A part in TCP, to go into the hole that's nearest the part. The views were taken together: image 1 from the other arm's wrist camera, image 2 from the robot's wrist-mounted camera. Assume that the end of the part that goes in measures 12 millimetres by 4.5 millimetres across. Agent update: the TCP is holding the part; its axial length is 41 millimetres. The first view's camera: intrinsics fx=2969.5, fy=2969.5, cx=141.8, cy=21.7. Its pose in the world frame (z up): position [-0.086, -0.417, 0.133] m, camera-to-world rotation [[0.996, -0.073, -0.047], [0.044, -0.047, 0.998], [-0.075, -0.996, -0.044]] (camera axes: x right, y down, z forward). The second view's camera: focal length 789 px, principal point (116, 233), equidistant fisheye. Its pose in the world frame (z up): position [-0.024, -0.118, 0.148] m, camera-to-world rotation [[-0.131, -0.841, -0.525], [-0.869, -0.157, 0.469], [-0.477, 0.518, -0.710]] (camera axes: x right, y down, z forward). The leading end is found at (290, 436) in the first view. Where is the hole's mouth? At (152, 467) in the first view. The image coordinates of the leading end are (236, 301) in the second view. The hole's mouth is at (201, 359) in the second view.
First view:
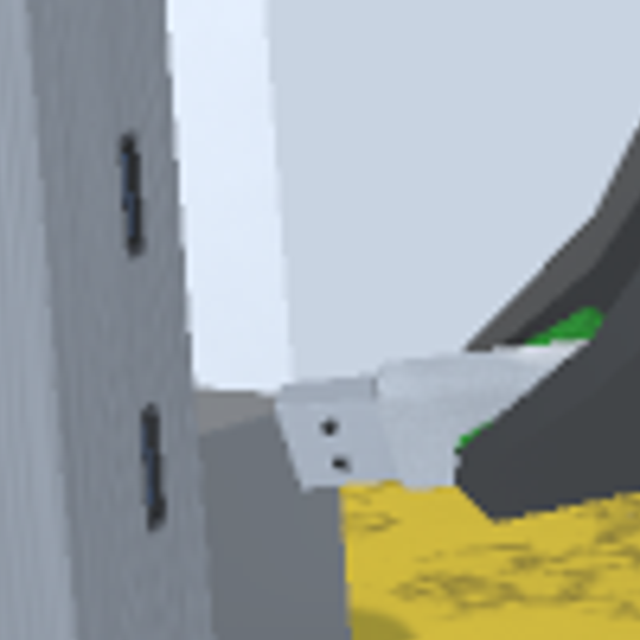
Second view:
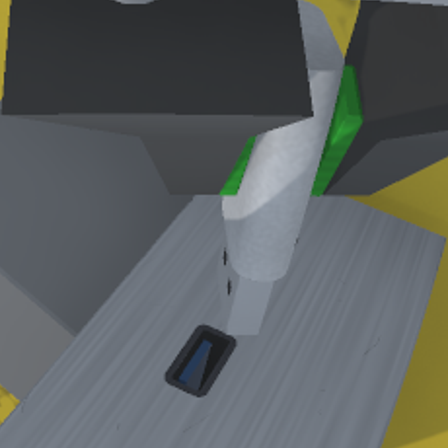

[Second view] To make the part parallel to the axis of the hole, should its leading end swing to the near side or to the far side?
Near side
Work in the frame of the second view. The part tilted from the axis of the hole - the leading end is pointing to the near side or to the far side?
Far side
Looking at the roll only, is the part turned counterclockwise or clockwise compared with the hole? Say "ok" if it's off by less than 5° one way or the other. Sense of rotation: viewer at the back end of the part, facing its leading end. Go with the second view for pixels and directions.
Counterclockwise
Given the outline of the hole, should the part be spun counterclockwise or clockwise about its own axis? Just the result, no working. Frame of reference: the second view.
Clockwise
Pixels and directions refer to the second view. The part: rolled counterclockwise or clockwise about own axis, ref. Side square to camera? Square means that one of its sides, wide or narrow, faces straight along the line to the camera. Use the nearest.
Counterclockwise
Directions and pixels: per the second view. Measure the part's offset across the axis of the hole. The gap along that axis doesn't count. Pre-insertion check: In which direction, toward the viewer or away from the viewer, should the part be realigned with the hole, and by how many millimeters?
Away from the viewer, 5 mm
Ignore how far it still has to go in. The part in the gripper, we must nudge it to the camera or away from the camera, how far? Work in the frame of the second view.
Away from the camera, 5 mm.
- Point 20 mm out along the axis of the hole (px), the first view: (319, 465)
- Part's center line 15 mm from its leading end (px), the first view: (418, 424)
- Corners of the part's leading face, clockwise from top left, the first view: (279, 383), (306, 464), (300, 490), (273, 408)
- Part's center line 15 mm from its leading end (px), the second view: (257, 219)
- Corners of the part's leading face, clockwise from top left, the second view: (216, 269), (247, 270), (258, 336), (224, 335)
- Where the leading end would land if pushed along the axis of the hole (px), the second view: (212, 385)
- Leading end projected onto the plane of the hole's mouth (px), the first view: (140, 439)
